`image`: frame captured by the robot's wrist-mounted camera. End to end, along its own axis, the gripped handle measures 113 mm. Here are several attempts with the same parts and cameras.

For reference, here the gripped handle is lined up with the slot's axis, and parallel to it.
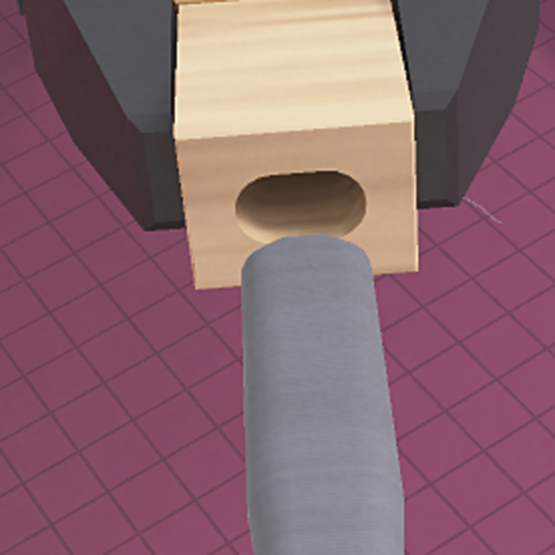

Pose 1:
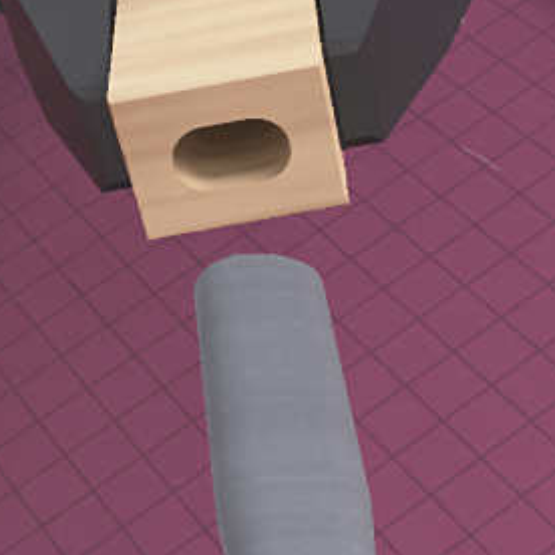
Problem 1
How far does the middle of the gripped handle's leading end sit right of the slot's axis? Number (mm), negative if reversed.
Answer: 2.6

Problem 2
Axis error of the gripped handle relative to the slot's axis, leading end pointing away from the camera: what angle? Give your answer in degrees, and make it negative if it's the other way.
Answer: 2

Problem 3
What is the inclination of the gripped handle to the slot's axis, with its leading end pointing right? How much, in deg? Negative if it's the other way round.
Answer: -4

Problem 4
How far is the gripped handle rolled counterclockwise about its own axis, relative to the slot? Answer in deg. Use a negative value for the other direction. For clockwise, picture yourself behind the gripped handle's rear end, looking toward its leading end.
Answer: -16

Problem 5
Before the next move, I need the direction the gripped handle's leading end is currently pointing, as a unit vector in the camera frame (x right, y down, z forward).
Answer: [-0.13, -0.60, 0.79]

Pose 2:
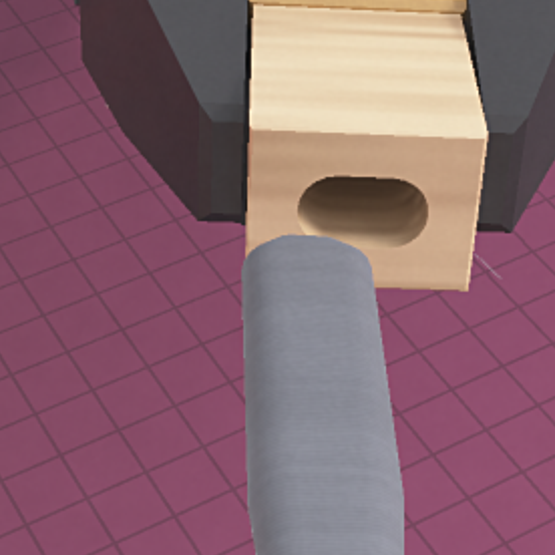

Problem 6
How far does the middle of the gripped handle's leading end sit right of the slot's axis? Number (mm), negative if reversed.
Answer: -7.1

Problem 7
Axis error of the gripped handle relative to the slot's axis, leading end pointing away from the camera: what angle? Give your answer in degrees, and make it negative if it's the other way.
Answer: -2

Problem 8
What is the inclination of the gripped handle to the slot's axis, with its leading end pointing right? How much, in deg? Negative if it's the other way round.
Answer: -2

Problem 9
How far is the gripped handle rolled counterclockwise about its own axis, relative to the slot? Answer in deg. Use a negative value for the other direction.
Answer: -2

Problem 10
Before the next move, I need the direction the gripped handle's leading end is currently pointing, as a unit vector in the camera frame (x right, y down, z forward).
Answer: [-0.06, -0.63, 0.78]

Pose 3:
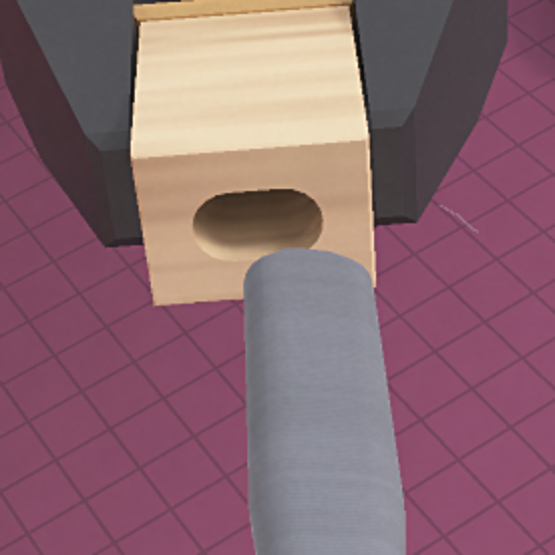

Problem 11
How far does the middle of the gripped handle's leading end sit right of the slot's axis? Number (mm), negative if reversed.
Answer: 5.6

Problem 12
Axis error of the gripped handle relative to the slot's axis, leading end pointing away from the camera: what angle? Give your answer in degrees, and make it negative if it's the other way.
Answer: 2

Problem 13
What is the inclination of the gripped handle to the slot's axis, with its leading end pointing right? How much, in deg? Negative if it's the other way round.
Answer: 0

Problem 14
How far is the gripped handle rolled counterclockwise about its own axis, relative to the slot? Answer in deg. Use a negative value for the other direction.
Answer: -11

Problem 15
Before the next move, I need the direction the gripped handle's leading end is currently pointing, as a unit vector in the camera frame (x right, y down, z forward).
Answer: [-0.06, -0.61, 0.79]

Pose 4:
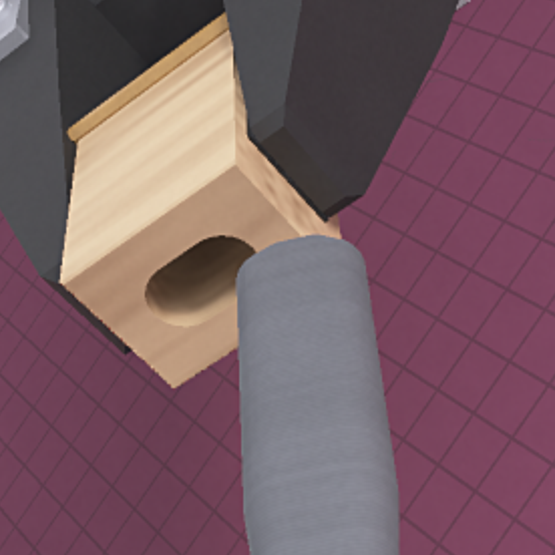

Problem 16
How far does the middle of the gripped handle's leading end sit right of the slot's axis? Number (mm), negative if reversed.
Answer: 11.7

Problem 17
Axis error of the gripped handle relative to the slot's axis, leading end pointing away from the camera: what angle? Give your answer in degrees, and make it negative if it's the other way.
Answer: 0

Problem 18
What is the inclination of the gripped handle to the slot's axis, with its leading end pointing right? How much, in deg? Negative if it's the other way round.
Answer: 0

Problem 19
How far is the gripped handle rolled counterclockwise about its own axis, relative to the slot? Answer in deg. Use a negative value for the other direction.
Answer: -24

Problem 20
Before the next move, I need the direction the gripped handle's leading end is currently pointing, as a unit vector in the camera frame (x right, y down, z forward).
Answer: [-0.07, -0.62, 0.78]

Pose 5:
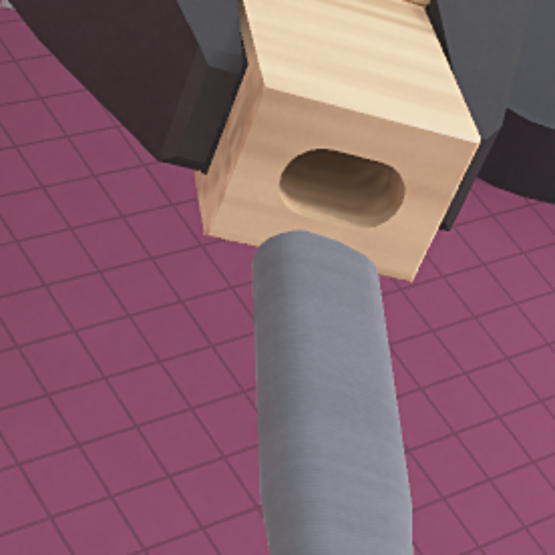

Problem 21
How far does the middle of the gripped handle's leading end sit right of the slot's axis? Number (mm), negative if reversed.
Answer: -5.4

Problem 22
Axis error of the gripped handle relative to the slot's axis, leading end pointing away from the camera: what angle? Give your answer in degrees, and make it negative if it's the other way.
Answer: 3

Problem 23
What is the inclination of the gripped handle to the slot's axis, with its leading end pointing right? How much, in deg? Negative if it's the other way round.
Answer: 5

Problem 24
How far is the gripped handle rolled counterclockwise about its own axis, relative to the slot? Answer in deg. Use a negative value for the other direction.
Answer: -2

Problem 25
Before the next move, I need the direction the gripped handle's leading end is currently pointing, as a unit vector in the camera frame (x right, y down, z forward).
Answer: [-0.06, -0.63, 0.78]

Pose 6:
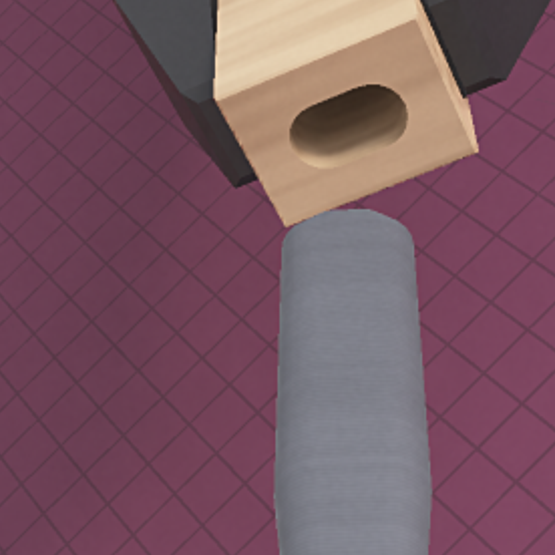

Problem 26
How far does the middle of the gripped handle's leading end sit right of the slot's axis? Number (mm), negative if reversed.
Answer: -1.1

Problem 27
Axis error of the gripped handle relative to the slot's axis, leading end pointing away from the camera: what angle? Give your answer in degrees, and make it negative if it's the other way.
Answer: -1

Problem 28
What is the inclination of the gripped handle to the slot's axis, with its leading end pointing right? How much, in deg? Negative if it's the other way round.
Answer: 2

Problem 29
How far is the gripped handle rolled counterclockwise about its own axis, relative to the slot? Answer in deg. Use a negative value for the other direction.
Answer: -21

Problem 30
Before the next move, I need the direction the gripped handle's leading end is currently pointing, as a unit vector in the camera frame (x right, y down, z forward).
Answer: [-0.01, -0.67, 0.75]

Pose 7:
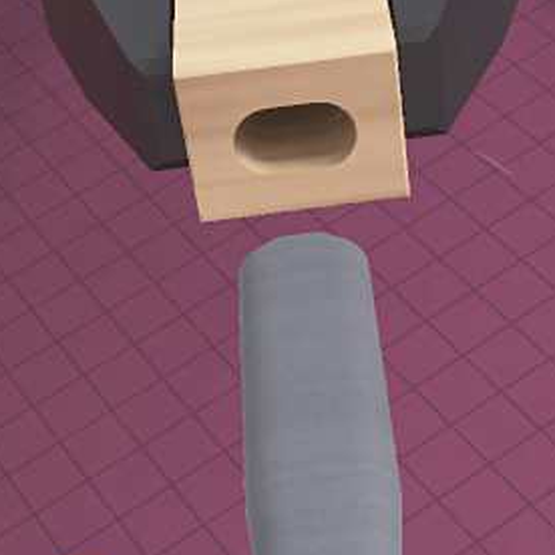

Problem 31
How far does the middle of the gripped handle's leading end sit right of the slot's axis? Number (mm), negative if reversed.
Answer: -0.4

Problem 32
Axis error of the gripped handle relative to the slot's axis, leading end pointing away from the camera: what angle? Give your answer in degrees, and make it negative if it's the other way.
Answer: 0

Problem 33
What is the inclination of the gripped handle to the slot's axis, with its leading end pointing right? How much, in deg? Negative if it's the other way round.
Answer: 0

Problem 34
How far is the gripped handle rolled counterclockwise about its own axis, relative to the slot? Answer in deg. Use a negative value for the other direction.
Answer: 0

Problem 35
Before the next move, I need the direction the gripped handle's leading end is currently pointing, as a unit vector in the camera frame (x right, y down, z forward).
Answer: [-0.07, -0.63, 0.77]
